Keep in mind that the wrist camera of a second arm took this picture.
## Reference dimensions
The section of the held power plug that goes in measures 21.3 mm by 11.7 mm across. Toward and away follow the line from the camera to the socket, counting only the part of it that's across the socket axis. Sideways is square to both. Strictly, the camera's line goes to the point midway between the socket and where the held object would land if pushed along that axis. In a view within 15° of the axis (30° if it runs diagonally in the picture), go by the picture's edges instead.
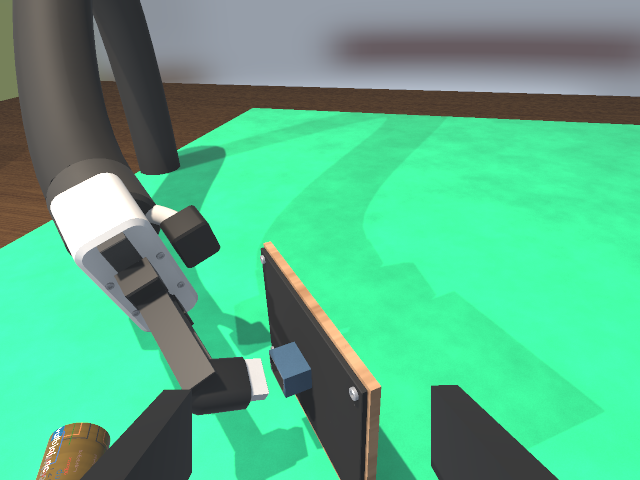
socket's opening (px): [276, 373]
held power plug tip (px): [261, 380]
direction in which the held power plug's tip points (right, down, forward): [0.87, 0.07, 0.49]
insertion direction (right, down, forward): [0.90, -0.24, 0.36]
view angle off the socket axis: 79.3°
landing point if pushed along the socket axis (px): [277, 374]

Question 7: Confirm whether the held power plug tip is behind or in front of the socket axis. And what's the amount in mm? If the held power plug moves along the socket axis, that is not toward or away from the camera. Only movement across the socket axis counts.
Unclear from this view: probably between 4.0 mm in front and 9.0 mm behind. I'd look again from closer, or from another side.

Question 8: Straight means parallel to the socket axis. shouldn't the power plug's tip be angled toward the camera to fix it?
yes

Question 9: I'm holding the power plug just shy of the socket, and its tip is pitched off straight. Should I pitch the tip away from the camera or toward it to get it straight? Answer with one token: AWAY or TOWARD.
TOWARD

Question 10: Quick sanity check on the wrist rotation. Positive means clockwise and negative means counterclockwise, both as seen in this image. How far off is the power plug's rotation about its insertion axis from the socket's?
19.8°

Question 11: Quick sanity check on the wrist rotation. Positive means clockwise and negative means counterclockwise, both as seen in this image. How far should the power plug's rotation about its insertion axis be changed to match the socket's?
-19.8°

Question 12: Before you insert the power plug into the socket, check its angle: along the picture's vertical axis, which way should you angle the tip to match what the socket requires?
Up

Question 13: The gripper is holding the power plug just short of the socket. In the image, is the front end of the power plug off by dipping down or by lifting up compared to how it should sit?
down
